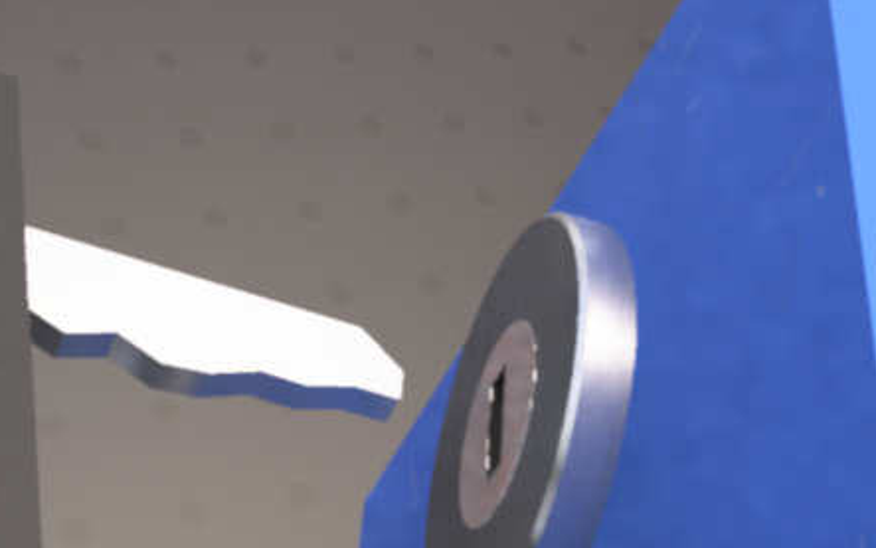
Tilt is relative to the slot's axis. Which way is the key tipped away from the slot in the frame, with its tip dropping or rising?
dropping
